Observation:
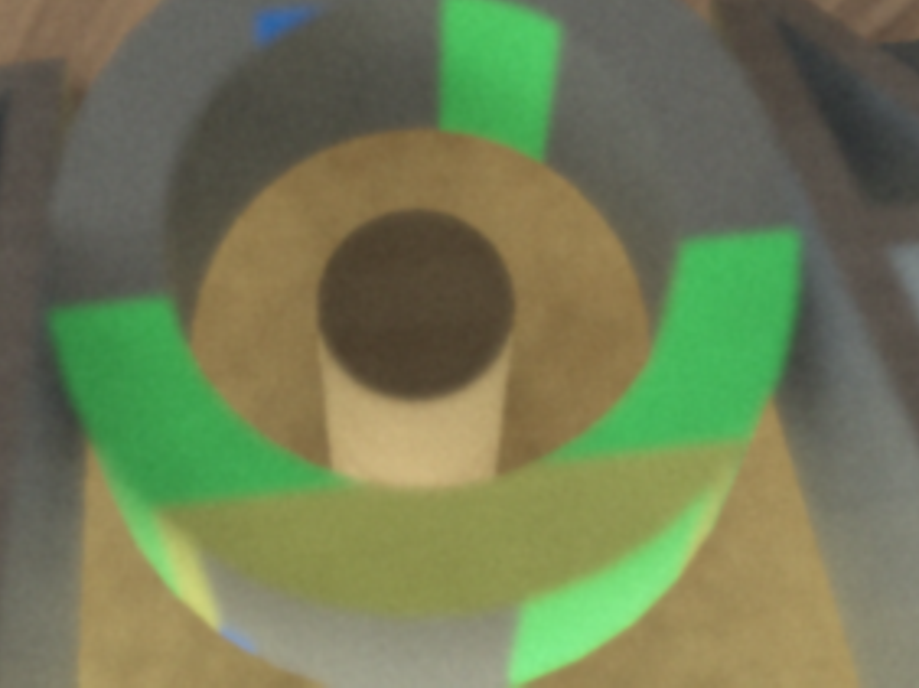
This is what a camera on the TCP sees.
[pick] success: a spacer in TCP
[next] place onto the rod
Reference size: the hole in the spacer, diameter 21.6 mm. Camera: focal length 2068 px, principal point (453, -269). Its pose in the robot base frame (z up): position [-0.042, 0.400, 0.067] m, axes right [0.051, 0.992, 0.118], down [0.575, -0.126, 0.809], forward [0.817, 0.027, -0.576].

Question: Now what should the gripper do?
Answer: It's lined up and straight, so guide it straight on.
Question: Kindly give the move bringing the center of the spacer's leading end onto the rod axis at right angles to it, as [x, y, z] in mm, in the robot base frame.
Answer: [0.0, 0.0, -2.5]
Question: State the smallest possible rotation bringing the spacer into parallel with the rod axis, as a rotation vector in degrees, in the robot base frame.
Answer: [0, 0, 0]
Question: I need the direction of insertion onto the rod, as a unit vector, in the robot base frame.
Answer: [1.00, -0.07, 0.00]
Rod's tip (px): (415, 302)
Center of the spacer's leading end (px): (421, 340)
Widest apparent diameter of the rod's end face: 198 px
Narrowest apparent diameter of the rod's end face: 191 px
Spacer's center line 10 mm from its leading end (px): (422, 259)
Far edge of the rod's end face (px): (417, 209)
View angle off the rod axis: 20 deg
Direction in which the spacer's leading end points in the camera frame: [-0.02, 0.59, 0.81]
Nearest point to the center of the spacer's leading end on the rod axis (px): (415, 289)
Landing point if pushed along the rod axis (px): (420, 353)
